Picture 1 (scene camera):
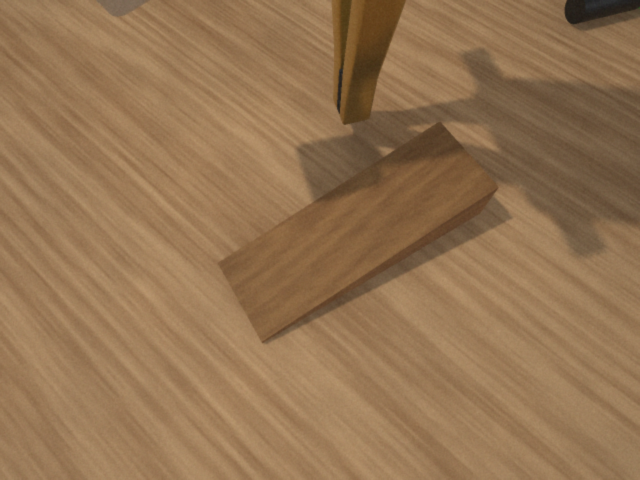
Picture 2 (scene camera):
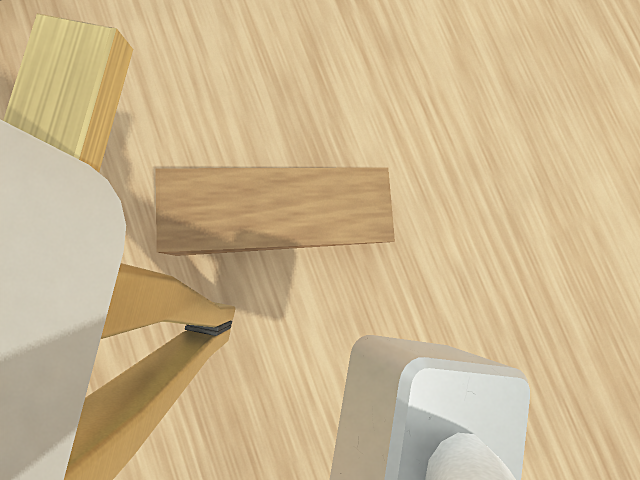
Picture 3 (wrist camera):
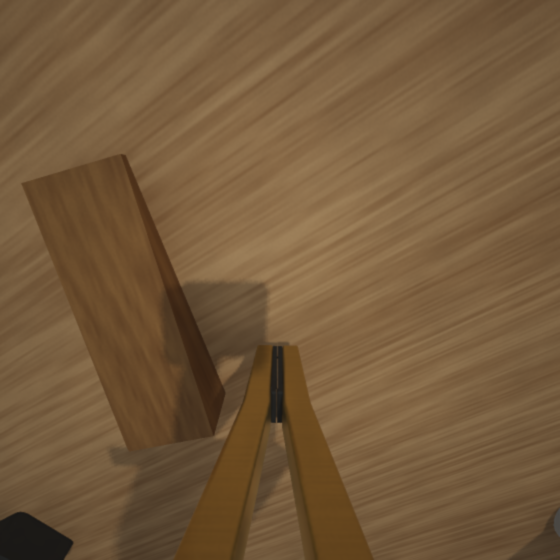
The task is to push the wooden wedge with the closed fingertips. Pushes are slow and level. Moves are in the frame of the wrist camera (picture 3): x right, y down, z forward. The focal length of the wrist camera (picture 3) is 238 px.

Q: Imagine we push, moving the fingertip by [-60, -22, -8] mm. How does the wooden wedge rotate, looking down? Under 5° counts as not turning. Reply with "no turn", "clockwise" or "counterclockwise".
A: counterclockwise

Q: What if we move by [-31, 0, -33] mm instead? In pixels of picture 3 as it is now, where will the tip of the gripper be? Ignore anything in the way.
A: [171, 395]

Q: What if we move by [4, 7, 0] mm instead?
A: [286, 374]
